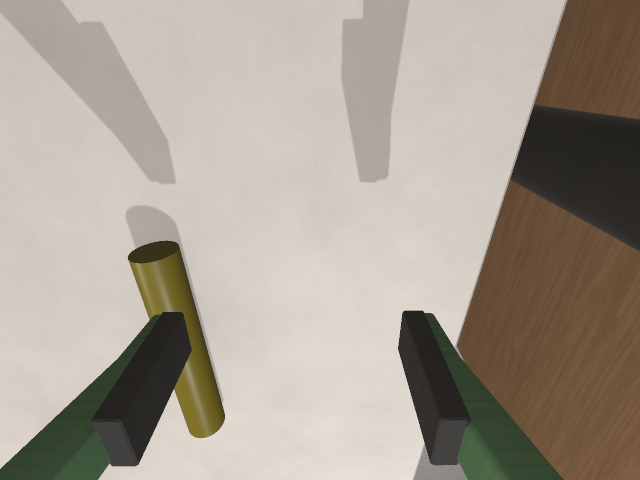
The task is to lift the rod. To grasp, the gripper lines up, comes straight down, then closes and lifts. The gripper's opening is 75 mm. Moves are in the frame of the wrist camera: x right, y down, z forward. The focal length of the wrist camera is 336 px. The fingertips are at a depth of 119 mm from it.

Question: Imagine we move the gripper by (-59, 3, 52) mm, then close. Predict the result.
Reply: It's held firmly, and lifts cleanly.
